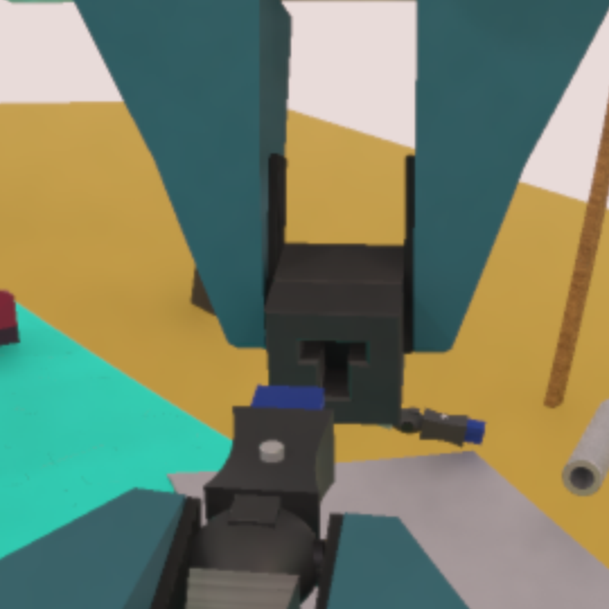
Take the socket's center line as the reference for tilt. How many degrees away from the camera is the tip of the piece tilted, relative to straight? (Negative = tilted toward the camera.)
6°
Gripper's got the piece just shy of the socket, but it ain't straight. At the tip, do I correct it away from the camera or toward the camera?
Toward
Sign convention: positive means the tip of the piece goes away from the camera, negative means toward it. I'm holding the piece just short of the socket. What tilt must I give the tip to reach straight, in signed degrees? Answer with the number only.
-6
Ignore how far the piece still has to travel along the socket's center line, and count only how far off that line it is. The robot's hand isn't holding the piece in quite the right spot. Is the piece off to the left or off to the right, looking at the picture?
It's off to the left.
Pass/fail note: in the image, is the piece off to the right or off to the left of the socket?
Off to the left
